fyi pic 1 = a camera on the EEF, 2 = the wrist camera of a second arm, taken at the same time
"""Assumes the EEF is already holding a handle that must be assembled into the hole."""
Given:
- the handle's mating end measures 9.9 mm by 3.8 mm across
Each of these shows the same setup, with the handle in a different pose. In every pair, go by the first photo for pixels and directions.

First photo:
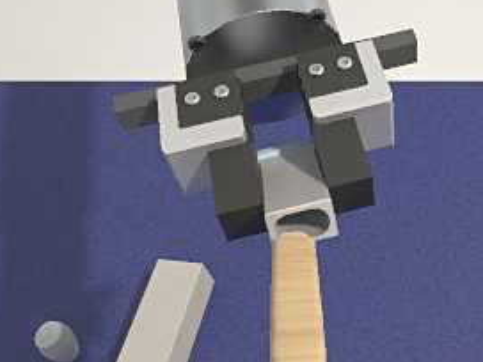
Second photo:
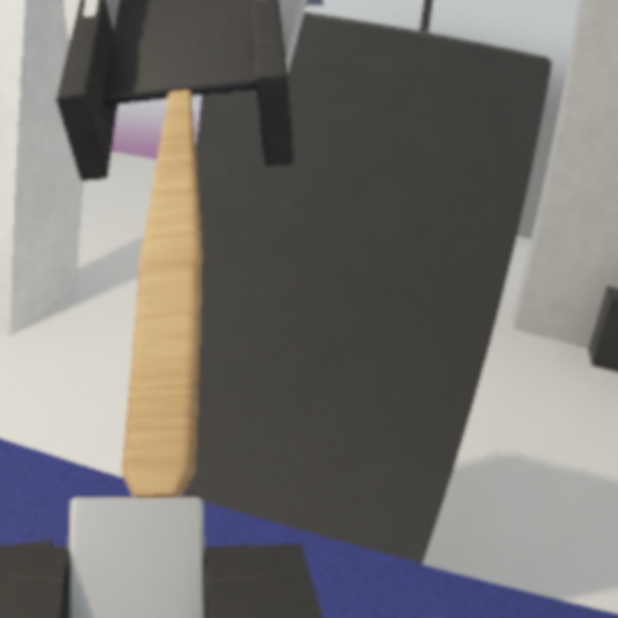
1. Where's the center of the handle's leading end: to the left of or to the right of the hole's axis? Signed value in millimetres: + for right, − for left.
-2.5
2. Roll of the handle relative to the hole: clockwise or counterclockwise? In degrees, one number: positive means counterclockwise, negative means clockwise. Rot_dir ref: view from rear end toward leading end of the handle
-11
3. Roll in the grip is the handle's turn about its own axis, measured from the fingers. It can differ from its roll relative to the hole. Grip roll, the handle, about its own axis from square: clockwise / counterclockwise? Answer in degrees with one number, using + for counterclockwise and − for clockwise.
-1
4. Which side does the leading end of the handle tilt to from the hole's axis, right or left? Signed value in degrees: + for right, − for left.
4
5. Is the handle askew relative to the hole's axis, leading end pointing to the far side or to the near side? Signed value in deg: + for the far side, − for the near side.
-1
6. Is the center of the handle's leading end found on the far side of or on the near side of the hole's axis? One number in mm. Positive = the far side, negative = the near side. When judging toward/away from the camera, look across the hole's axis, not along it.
1.0
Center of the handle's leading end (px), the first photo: (293, 236)
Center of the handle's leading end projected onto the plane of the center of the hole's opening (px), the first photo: (292, 231)
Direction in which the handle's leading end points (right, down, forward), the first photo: [-0.07, -0.29, 0.95]

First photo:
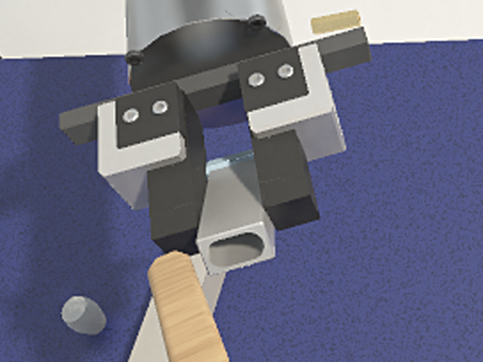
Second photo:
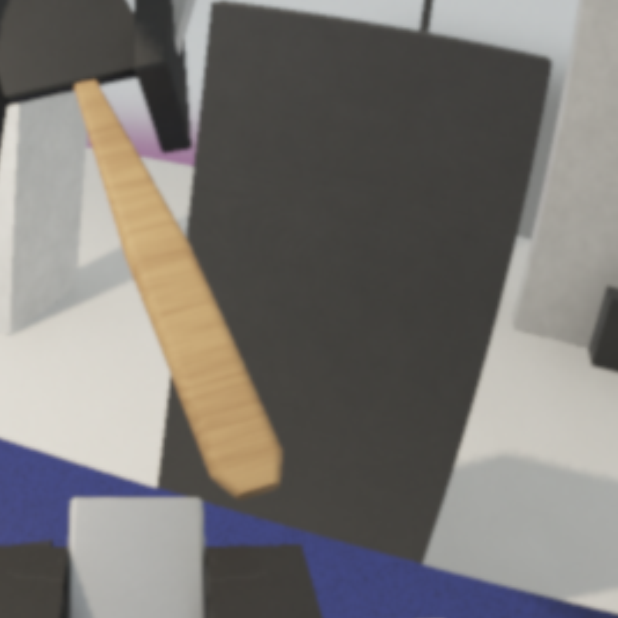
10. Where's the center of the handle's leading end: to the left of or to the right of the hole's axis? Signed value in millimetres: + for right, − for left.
-15.0
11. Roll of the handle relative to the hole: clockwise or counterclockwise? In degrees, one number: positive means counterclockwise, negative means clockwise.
-2
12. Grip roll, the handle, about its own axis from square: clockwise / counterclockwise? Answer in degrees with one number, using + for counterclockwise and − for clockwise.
13
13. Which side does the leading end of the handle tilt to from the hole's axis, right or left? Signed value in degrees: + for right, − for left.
-15
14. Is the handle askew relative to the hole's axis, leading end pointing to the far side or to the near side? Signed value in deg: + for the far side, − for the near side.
8
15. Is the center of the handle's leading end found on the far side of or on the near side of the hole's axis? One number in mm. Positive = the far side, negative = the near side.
3.8
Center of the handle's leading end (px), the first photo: (166, 258)
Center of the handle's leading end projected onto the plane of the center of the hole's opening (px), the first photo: (167, 255)
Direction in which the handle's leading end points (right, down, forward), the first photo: [-0.35, -0.24, 0.90]

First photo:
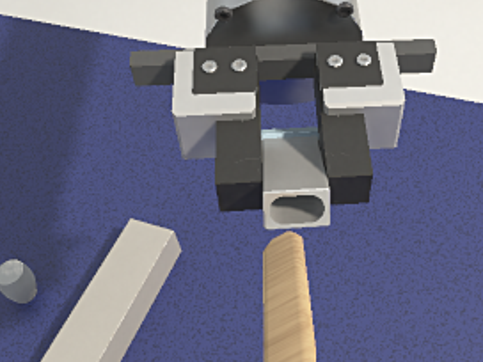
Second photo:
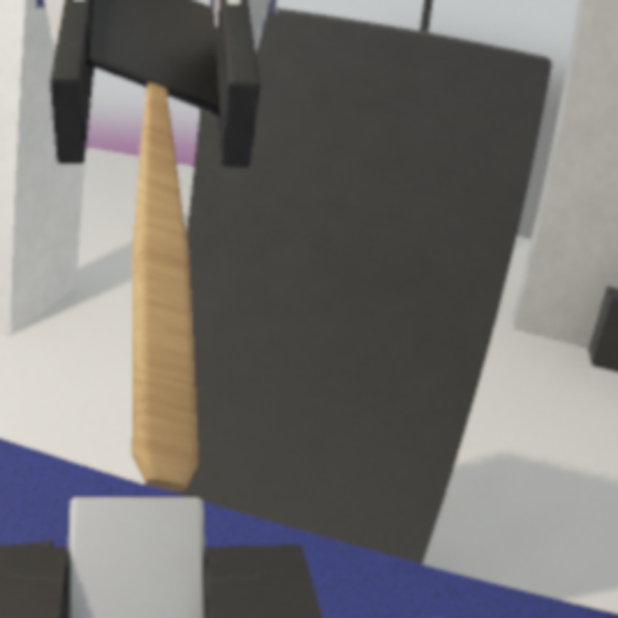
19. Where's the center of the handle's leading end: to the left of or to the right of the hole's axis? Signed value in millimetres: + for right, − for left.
-4.1
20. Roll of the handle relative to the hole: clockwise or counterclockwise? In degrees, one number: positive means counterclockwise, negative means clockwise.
26
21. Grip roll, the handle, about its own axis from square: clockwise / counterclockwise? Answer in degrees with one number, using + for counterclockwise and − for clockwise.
26
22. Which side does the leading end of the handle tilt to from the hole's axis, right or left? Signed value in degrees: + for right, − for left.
0
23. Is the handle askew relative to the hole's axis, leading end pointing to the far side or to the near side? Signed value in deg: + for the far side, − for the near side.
0
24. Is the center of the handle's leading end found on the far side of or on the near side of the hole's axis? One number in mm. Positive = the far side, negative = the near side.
4.1
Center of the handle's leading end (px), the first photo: (282, 239)
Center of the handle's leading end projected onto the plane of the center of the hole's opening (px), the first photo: (281, 226)
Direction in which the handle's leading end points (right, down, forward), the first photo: [-0.10, -0.28, 0.96]

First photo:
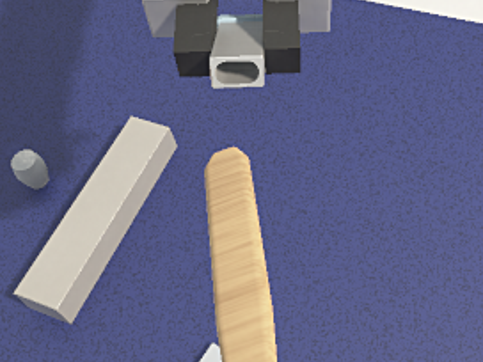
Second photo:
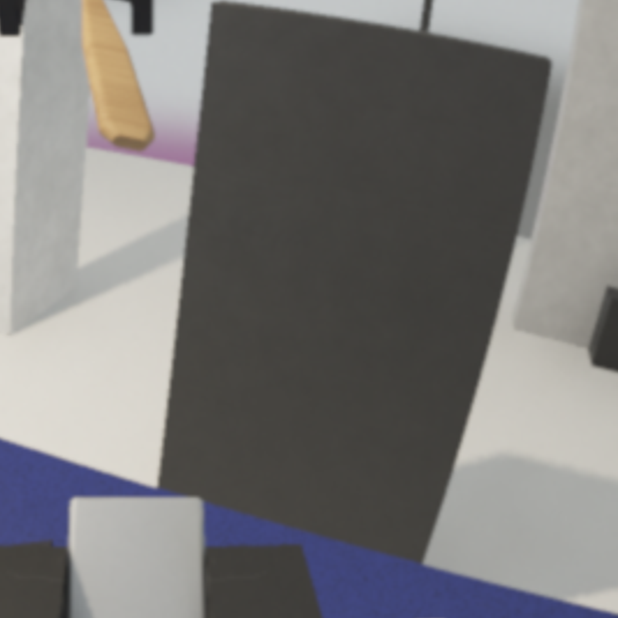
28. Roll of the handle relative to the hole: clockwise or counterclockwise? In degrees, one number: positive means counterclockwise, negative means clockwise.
17
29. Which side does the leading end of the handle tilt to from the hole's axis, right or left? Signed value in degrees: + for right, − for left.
-10
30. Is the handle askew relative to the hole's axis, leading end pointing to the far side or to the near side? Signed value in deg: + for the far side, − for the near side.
-12
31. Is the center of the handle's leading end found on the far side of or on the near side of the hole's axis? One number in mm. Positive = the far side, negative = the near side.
-5.6
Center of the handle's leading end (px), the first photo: (225, 153)
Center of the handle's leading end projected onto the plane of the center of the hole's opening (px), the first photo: (239, 55)
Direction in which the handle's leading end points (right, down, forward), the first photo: [-0.20, -0.57, 0.80]

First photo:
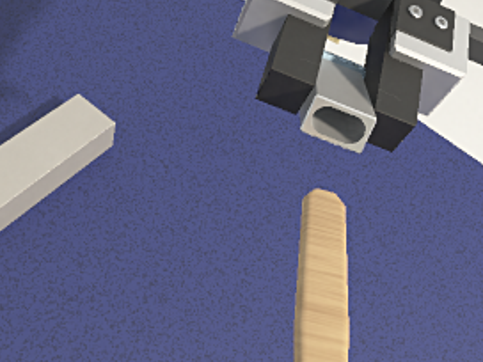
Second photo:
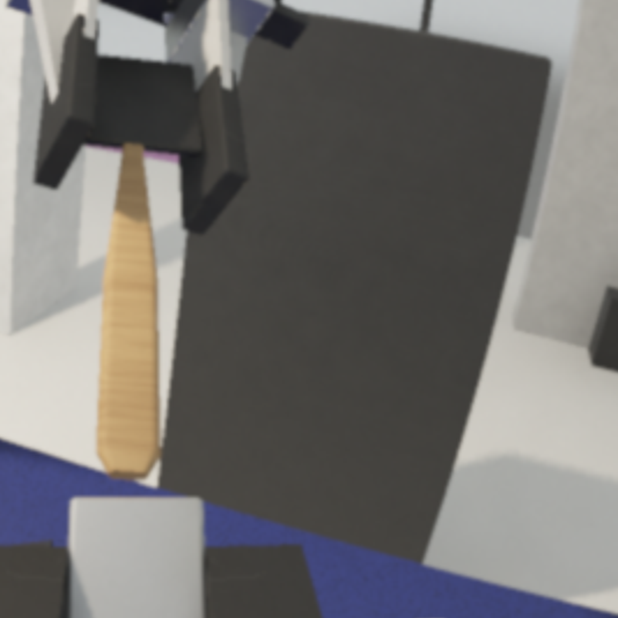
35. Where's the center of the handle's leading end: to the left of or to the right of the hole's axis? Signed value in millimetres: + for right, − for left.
-5.6
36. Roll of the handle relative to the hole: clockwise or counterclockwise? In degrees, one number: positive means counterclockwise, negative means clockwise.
7
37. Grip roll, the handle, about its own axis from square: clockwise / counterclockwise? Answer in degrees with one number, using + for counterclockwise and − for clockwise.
-18
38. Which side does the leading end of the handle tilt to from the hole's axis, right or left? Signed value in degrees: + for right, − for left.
4
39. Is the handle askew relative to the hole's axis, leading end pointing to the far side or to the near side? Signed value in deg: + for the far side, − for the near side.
-7
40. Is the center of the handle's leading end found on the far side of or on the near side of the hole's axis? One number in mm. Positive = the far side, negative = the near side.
11.6
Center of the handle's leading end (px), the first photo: (324, 194)
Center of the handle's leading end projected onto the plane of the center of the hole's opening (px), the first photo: (321, 172)
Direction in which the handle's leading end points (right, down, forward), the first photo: [0.01, -0.43, 0.90]
